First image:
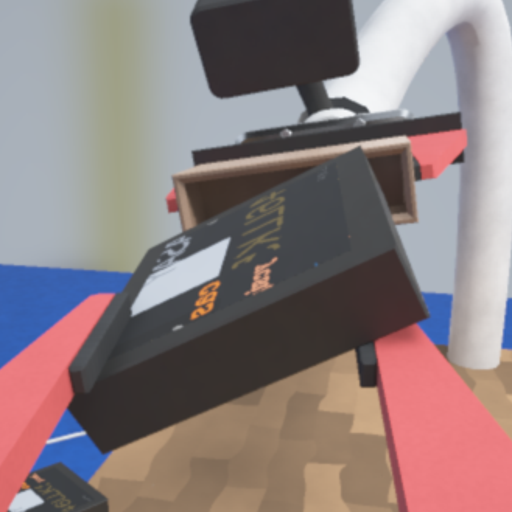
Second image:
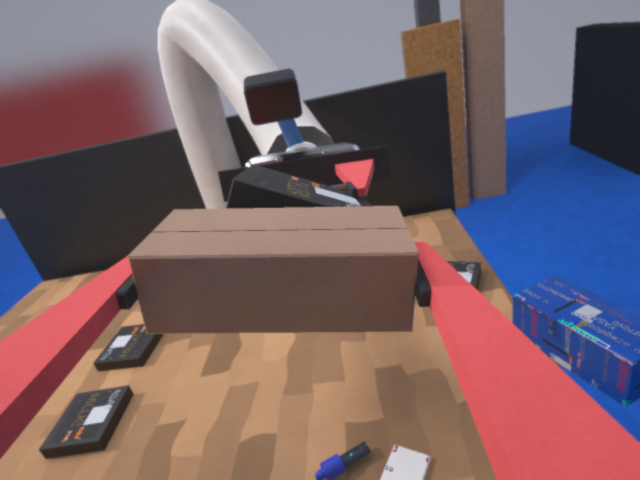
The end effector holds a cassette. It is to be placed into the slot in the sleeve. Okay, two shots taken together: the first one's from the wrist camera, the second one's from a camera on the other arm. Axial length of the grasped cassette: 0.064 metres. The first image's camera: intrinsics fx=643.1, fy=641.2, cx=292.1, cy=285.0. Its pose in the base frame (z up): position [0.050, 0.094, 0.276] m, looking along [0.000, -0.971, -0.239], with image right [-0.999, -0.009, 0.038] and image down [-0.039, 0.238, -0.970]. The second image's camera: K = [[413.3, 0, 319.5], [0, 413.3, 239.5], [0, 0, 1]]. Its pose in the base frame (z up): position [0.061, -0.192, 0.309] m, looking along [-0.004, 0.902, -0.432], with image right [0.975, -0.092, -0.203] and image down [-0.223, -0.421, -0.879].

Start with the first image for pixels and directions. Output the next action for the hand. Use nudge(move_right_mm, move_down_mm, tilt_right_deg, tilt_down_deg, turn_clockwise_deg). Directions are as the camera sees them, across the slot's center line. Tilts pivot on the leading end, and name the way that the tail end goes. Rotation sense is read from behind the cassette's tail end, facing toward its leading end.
nudge(4.5, -2.2, -6, -8, 18)
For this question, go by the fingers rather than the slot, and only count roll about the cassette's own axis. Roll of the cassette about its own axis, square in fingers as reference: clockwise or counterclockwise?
counterclockwise
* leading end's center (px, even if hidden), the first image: (263, 221)
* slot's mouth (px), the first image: (293, 198)
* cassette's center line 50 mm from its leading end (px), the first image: (244, 317)
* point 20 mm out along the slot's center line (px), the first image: (283, 210)
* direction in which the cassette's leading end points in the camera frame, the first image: [0.02, -0.41, 0.91]
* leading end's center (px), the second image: (307, 218)
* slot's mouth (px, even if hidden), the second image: (287, 240)
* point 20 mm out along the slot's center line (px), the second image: (292, 216)
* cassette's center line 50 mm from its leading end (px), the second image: (304, 196)
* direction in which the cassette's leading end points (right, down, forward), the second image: [0.05, 0.26, -0.97]
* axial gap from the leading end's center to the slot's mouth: 22.7 mm
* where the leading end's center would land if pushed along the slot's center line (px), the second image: (303, 245)
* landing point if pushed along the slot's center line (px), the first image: (276, 206)
